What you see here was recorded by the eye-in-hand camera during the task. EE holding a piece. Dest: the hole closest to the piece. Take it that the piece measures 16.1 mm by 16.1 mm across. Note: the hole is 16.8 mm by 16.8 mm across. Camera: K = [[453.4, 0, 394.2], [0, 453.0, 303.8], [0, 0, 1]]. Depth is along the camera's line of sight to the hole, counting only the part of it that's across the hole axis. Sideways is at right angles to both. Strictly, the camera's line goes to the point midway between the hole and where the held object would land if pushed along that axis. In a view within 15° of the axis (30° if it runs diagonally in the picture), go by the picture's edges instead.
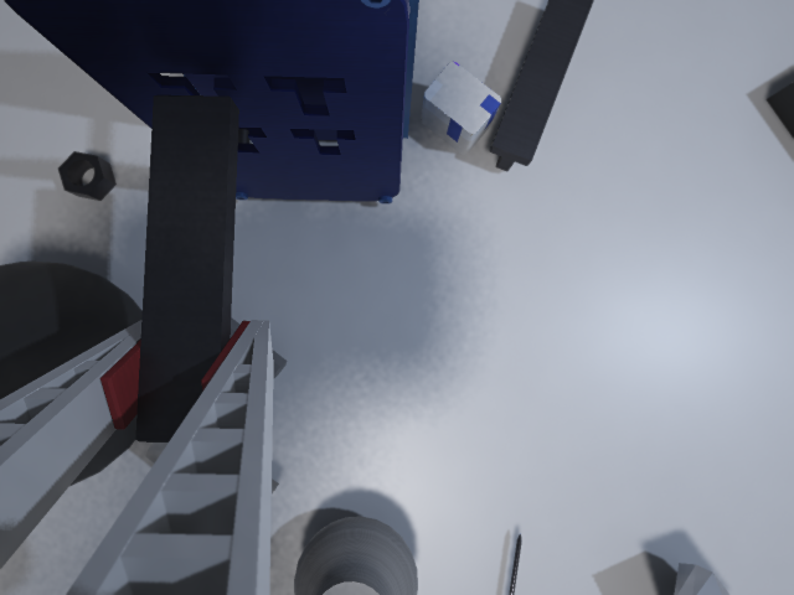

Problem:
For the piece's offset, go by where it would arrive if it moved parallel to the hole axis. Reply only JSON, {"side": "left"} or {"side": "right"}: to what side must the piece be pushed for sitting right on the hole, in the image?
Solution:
{"side": "left"}
